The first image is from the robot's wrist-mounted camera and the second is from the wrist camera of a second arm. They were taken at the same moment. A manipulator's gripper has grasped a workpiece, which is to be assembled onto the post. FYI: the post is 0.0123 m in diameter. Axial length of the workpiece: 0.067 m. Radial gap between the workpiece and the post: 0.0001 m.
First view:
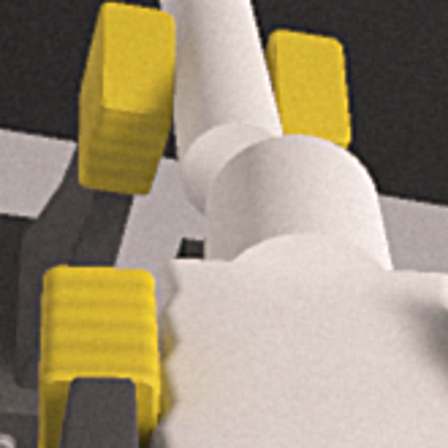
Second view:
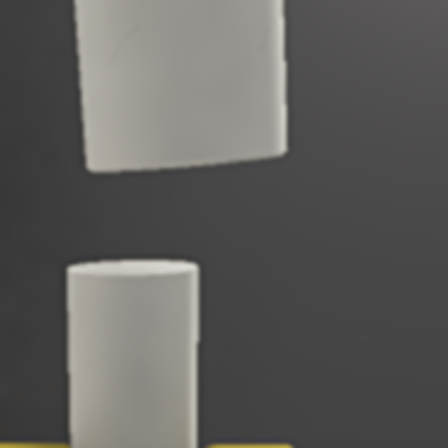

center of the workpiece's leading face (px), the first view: [291, 214]
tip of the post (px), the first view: [235, 174]
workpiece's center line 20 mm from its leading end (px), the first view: [300, 303]
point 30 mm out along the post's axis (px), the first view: [259, 303]
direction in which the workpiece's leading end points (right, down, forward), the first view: [0.01, -0.55, 0.84]
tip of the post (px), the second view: [132, 268]
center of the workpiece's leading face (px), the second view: [185, 161]
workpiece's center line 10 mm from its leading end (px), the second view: [180, 48]
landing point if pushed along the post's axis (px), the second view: [185, 265]
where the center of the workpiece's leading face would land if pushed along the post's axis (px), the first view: [282, 177]
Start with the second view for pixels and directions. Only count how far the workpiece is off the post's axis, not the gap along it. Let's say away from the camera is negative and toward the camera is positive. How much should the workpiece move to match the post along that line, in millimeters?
+1.4 mm
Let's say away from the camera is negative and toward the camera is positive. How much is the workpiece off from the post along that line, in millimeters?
-1.4 mm
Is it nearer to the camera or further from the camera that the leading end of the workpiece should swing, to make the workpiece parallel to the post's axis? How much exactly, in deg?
1 degree nearer
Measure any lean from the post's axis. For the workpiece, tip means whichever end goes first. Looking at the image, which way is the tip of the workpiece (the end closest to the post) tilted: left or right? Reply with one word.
right
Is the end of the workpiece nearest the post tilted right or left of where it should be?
right
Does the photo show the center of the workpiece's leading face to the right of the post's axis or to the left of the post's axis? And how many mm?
5.1 mm right
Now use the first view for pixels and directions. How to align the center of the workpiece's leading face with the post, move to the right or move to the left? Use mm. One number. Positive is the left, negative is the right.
5.0
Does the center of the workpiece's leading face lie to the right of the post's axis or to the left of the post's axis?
right
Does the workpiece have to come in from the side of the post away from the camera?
Yes
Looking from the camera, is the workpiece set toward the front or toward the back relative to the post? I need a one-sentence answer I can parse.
It is set toward the back.
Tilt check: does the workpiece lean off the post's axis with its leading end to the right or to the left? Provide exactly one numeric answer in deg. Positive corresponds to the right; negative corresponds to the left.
3
